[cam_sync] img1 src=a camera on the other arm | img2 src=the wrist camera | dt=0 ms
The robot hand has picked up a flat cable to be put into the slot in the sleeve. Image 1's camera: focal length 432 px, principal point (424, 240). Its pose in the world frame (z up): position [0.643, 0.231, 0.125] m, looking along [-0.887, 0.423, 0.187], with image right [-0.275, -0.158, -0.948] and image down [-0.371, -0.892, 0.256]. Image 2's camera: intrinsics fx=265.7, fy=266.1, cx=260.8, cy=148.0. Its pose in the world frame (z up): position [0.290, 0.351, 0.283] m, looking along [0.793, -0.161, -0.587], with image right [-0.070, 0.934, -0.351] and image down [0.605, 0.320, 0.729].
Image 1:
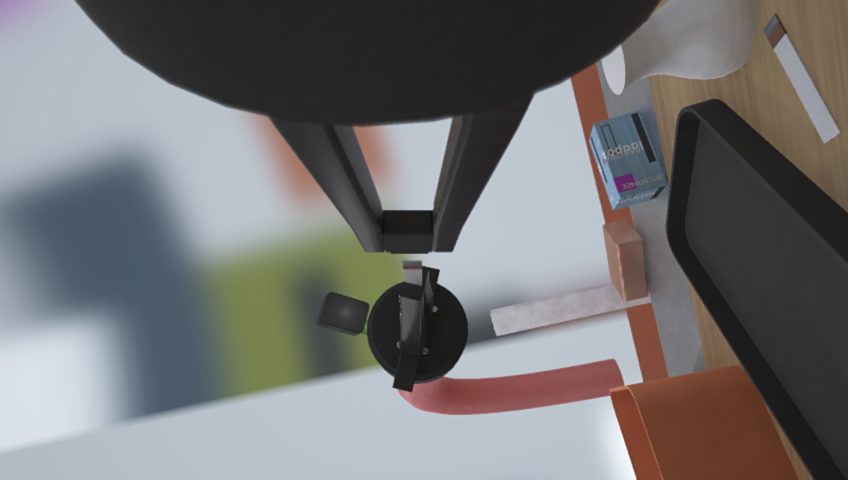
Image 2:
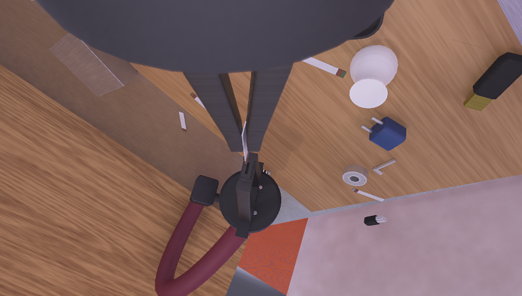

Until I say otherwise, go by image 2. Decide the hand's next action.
It's lined up and straight, so slide it straight in.
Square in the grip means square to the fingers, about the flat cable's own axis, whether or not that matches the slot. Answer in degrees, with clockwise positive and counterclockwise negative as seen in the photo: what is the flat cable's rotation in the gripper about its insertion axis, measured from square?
+13°
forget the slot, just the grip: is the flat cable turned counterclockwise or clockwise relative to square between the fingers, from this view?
clockwise
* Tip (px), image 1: (411, 261)
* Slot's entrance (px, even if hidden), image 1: (409, 245)
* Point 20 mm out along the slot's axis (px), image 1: (411, 261)
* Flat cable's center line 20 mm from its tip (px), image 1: (412, 274)
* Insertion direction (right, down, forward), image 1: [0.00, -0.38, -0.92]
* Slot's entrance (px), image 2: (247, 168)
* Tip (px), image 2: (247, 159)
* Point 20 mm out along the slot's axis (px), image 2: (246, 160)
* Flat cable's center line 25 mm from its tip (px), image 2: (245, 147)
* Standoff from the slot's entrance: 21.1 mm
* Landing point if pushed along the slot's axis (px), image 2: (247, 167)
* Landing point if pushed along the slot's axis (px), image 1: (410, 244)
